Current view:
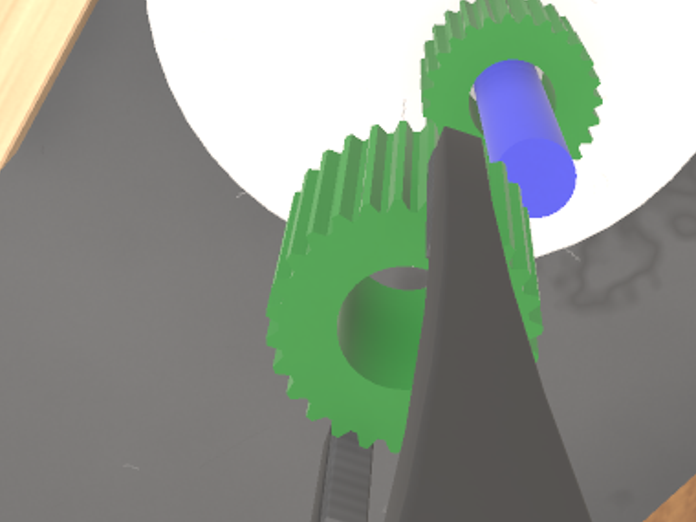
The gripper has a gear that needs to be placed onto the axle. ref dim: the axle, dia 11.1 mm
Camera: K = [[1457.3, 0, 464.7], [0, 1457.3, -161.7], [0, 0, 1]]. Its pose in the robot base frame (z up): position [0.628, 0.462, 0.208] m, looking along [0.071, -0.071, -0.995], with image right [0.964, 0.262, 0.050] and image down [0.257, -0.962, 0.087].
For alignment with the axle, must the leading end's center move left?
no

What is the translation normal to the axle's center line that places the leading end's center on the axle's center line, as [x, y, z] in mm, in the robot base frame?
[16.8, 4.1, 0.0]

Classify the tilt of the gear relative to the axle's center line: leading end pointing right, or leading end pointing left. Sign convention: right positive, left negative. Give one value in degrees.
3

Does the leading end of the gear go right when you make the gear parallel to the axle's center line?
no

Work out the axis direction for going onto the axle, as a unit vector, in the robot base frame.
[0.00, 0.00, -1.00]

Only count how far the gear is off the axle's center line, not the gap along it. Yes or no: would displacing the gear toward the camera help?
No

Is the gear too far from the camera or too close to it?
Too close to the camera, by 3.3 mm.

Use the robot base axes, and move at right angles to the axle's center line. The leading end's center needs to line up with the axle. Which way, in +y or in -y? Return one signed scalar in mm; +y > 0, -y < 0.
4.1

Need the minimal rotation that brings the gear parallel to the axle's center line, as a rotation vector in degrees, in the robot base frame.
[-6, 0, 0]

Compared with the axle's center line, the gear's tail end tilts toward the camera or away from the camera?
away

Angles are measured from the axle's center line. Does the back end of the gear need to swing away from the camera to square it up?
No

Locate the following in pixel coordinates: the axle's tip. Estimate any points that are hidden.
(535, 178)

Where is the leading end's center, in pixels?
(408, 235)

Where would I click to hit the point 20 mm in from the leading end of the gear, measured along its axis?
(404, 323)

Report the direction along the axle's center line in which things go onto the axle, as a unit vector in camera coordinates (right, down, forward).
[-0.05, -0.09, 0.99]

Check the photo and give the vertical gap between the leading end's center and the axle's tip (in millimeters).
21.9 mm

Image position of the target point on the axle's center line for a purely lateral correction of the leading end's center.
(553, 236)
